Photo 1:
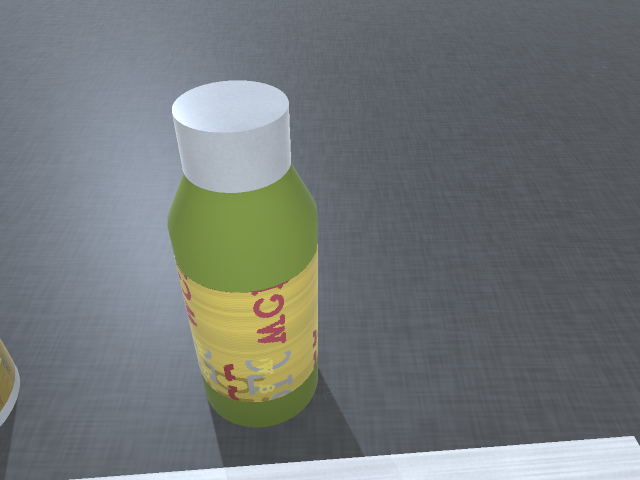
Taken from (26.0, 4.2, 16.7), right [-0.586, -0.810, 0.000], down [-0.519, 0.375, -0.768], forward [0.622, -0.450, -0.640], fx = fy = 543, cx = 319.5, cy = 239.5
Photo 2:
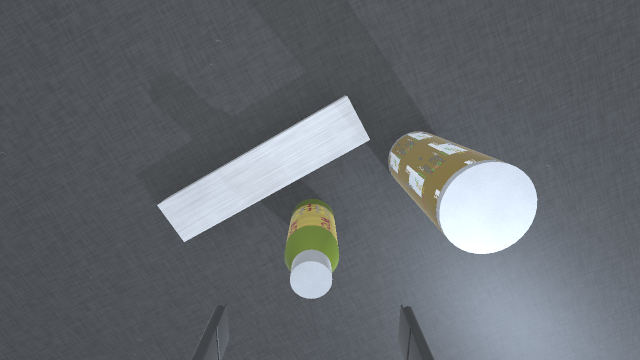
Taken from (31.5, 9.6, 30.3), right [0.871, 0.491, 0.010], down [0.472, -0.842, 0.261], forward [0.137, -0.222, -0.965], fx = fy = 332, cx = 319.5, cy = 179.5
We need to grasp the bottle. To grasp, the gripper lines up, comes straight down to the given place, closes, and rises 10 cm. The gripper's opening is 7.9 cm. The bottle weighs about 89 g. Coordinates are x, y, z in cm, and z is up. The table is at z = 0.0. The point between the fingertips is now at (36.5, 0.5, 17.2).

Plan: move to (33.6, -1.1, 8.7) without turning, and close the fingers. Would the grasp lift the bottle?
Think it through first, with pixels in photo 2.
Open fingertips: (212, 240) and (324, 241)
Their height above the table: 8.7 cm
Way in: a finger hits the bottle at (326, 266).
Answer: No
